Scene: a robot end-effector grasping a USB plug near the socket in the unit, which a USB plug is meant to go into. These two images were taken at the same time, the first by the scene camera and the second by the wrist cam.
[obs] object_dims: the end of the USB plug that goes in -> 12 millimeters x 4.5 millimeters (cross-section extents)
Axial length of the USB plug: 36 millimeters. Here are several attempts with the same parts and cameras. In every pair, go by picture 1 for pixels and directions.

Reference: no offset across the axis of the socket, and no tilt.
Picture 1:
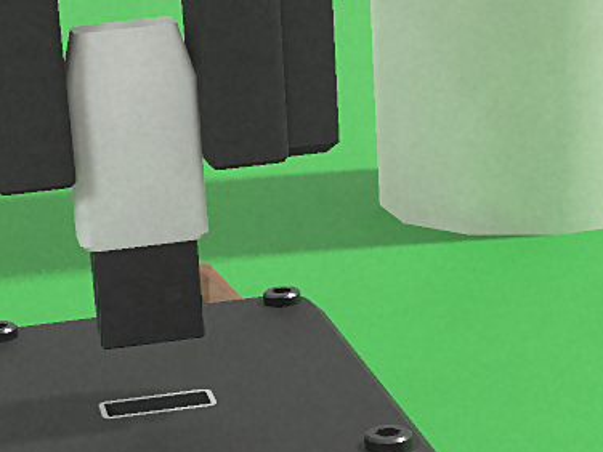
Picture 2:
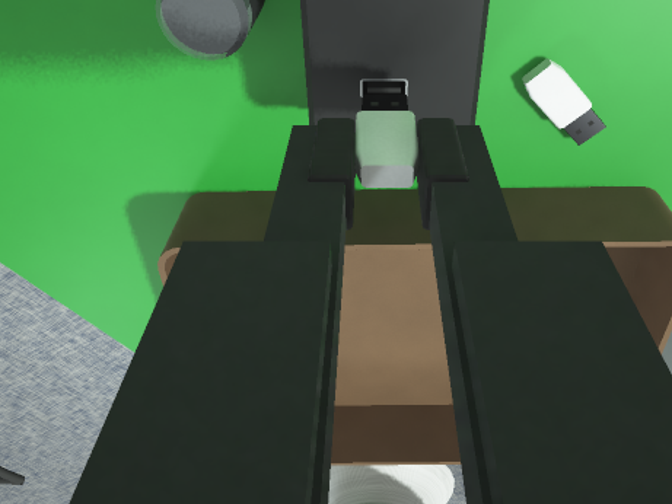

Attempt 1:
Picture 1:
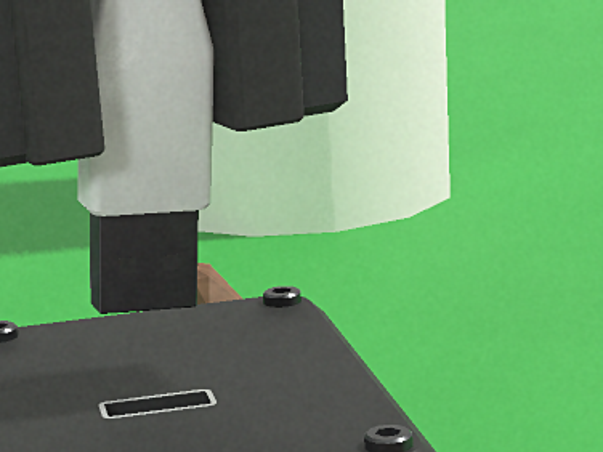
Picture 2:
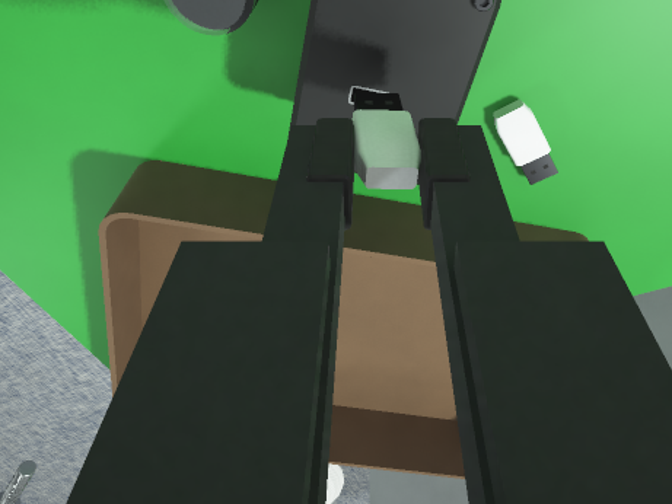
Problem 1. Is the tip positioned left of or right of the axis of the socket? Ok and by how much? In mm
1 mm left
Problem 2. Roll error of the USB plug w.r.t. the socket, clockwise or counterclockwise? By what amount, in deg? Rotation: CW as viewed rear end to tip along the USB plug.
8 deg counterclockwise
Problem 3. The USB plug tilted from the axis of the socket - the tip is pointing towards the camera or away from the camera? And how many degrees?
0 deg
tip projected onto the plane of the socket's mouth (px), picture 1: [151, 390]

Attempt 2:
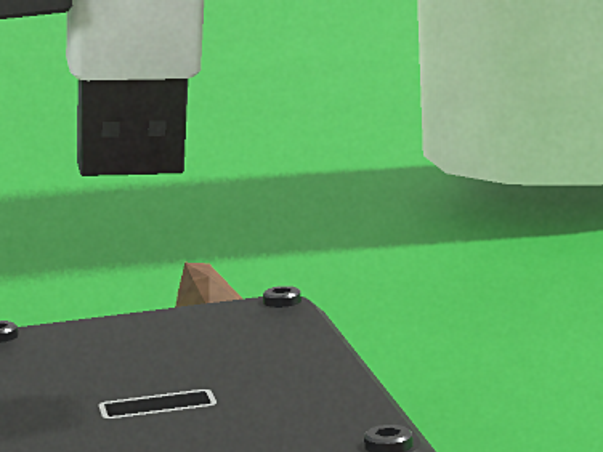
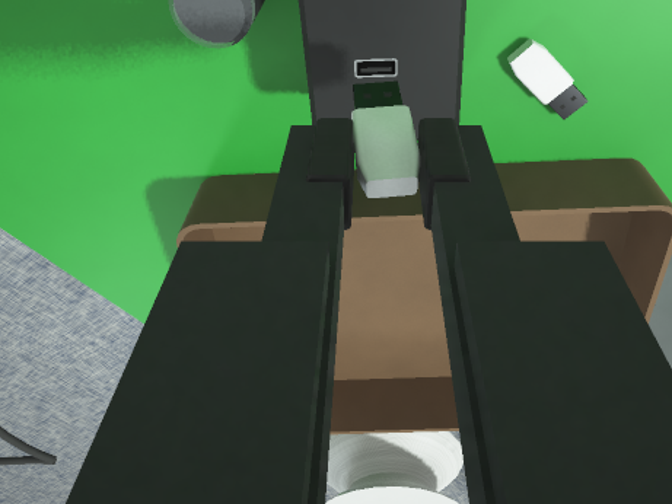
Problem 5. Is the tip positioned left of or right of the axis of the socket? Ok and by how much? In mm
1 mm left
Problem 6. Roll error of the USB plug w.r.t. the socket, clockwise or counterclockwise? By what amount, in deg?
0 deg
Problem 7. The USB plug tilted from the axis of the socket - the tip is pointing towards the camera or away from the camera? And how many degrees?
11 deg away
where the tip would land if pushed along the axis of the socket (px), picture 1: [150, 388]

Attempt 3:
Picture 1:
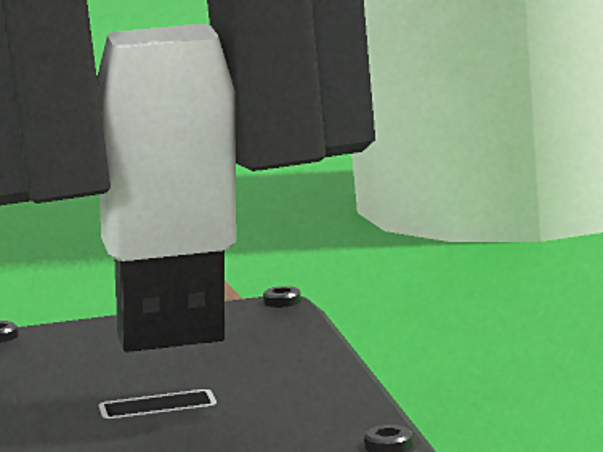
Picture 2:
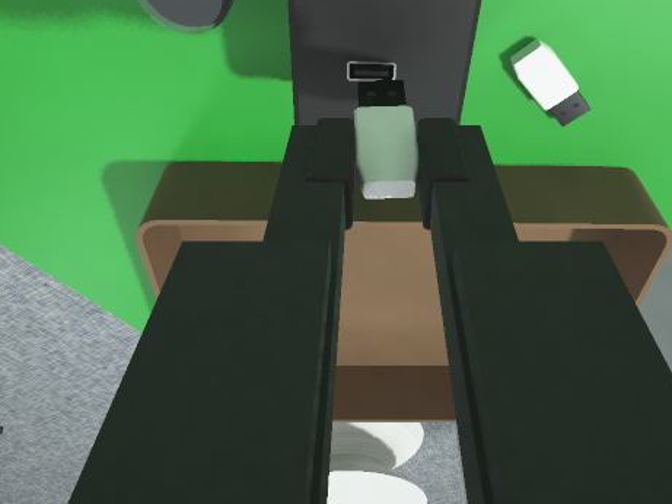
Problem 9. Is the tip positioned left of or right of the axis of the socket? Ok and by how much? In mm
2 mm right
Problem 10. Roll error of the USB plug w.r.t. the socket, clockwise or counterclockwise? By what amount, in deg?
3 deg counterclockwise
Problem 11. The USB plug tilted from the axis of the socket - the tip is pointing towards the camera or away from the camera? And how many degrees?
8 deg away
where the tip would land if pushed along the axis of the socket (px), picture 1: [176, 401]

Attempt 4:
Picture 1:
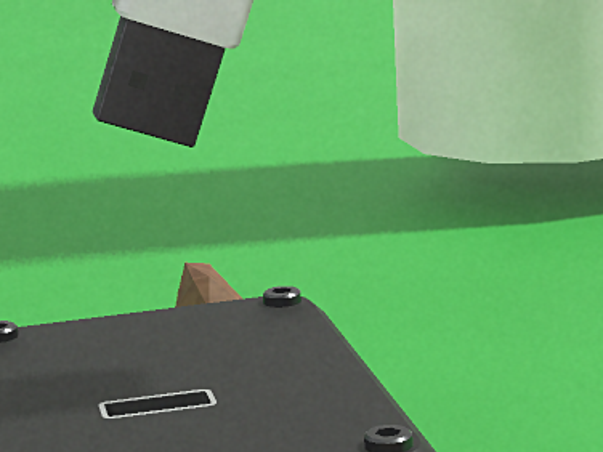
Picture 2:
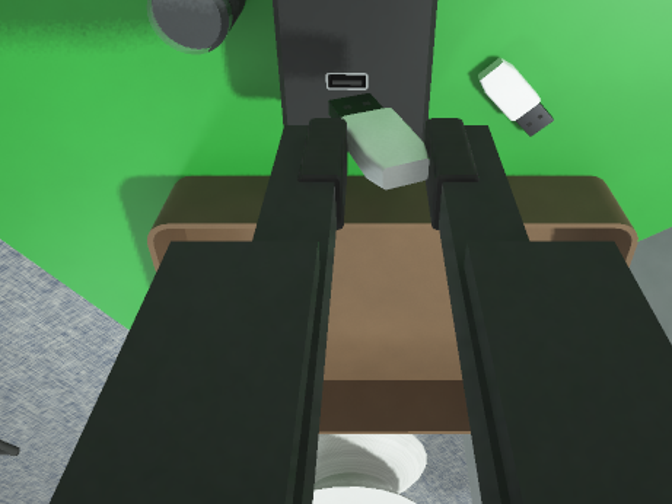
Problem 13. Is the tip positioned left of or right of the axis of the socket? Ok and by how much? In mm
1 mm right
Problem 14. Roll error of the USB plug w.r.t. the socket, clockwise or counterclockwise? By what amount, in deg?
1 deg counterclockwise
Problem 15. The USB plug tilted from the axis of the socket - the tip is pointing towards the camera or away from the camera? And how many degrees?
2 deg towards
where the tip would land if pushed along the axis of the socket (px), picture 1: [164, 381]
